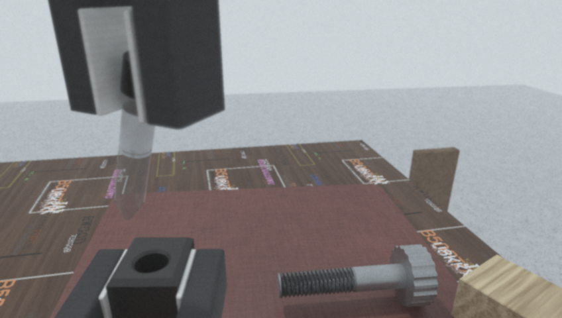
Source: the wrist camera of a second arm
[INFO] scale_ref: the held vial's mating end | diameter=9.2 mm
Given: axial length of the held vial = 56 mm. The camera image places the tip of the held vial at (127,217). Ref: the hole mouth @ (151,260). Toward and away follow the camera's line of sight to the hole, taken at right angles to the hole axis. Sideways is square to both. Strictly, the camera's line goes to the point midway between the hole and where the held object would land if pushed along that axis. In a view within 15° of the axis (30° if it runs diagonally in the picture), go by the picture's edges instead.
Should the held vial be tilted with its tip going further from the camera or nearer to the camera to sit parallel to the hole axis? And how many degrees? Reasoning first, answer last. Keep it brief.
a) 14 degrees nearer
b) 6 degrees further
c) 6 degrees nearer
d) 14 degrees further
If it were straight, the held vial would be seen about 61° from end-on
It's seen about 47° from end-on
Its tail end leans 61 - 47 = 14° nearer to the camera, so its tip points further from the camera
Final answer: a
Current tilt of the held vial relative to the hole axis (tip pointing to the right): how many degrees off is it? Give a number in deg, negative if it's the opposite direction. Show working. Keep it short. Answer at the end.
Tip at (127,217)
30 mm back along its center line: (136,141)
If it were straight, that would be at (112,131)
The difference has a component of 21.6 px to the right
At about 3.62 px/mm, that's 21.6 / 3.62 = 6.0 mm
Its tail end leans asin(6.0 / 30) = 12° that way, so its tip points to the left
Final answer: -12
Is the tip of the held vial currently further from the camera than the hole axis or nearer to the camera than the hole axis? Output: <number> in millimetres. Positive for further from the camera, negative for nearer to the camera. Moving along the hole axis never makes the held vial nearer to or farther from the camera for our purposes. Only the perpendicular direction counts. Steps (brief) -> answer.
Tip at (127,217), hole at (151,260)
Gap along the axis ≈ 21.1 mm
Pushed straight in, it lands at (136,270)
Its miss has a component of 5.9 px nearer to the camera
Scale that way ≈ 1.66 px/mm
Offset = 5.9 / 1.66 = 3.6 mm
Final answer: -3.6
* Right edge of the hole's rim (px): (168,256)
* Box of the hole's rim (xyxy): [133, 251, 168, 271]
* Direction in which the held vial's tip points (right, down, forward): [-0.28, 0.81, 0.51]
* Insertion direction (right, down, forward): [0.00, 0.92, 0.39]
